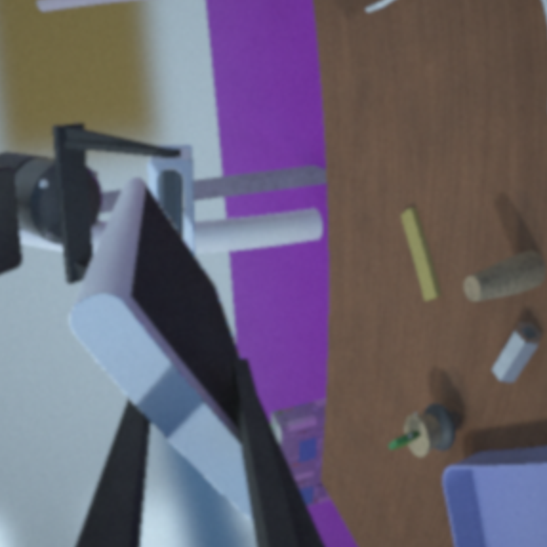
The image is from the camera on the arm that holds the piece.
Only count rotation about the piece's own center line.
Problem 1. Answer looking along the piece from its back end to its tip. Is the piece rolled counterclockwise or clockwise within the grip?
Counterclockwise
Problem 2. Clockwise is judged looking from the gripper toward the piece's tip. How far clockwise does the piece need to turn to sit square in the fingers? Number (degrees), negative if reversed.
32
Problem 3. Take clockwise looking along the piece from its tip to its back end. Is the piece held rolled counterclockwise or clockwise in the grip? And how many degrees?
Clockwise, 32°
